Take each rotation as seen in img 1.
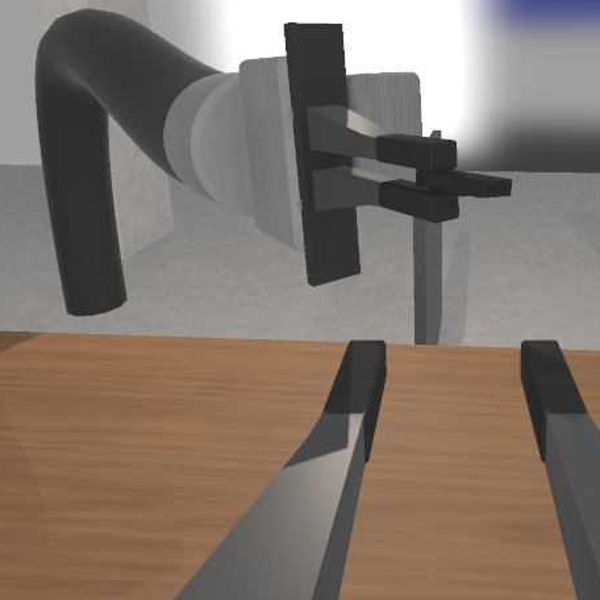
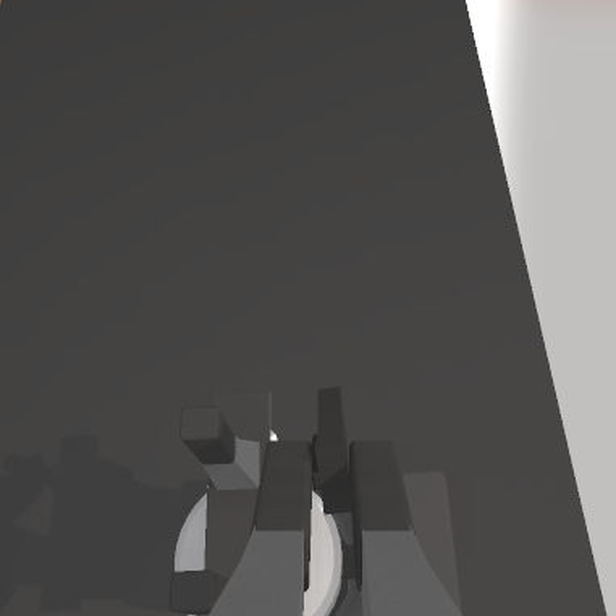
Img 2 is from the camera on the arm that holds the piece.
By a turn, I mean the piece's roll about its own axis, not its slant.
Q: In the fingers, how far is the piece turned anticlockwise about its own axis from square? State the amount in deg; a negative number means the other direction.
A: -7
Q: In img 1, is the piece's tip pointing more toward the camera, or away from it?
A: Toward
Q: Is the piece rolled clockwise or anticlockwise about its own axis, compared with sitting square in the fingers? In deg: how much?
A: Clockwise, 7°
